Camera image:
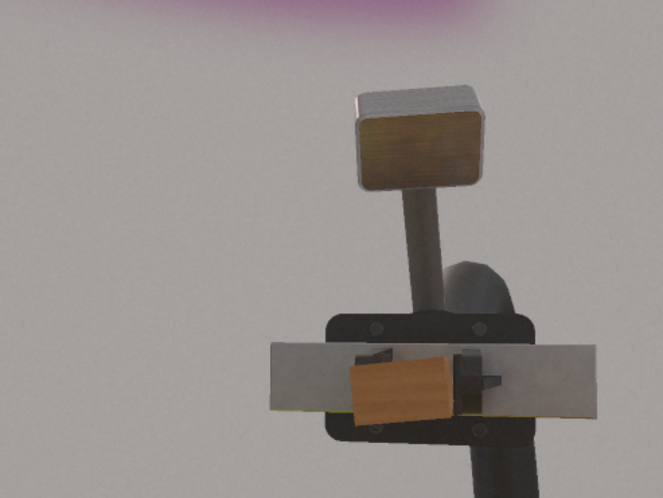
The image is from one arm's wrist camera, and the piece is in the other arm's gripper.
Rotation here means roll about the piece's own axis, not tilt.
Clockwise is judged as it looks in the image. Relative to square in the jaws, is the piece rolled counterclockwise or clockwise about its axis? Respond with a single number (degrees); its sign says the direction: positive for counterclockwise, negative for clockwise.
7
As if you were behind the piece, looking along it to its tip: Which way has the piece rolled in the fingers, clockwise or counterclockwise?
clockwise
